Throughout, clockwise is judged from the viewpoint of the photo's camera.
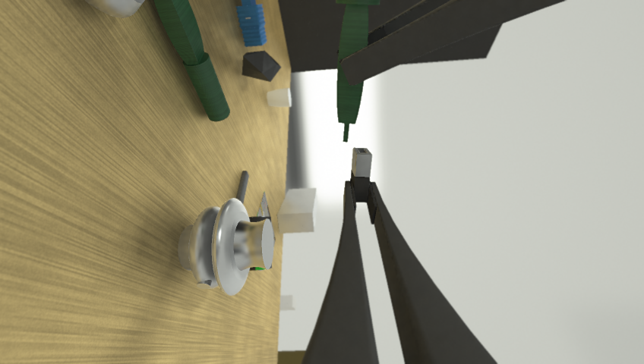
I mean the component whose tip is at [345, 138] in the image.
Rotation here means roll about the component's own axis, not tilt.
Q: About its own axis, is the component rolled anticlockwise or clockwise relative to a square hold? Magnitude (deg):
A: 7 degrees clockwise

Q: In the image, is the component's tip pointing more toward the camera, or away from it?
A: Away
